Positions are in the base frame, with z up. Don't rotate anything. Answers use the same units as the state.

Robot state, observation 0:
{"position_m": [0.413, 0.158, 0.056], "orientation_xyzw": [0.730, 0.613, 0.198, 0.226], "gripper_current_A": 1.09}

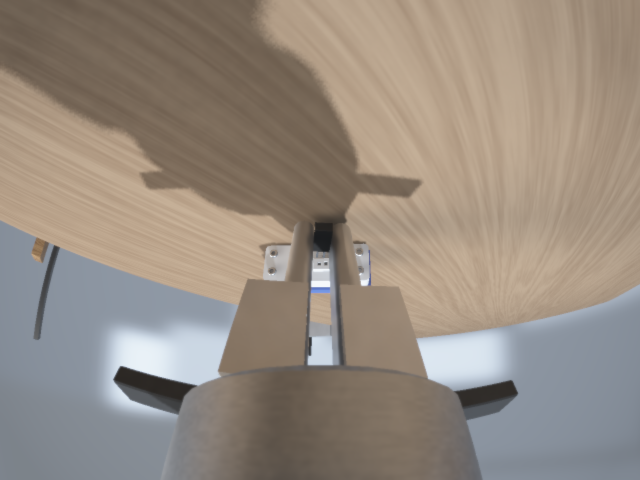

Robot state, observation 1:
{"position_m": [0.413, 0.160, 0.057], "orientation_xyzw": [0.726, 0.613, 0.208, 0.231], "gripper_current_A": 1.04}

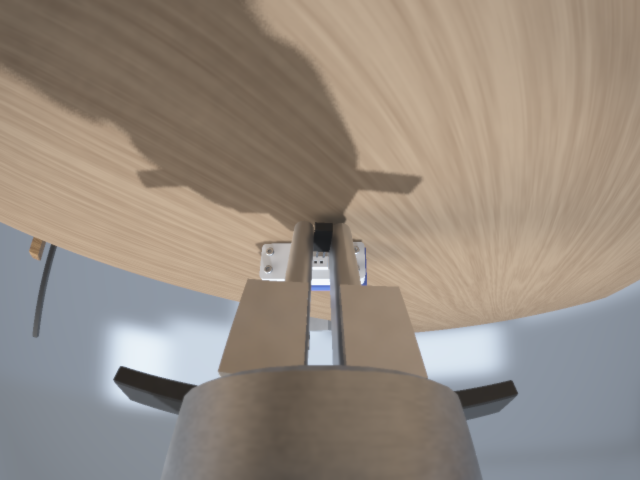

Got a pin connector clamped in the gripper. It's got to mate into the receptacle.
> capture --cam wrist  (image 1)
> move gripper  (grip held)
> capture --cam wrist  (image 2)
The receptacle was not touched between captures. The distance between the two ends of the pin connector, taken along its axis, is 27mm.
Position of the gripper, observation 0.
[0.413, 0.158, 0.056]
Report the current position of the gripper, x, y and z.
[0.413, 0.160, 0.057]
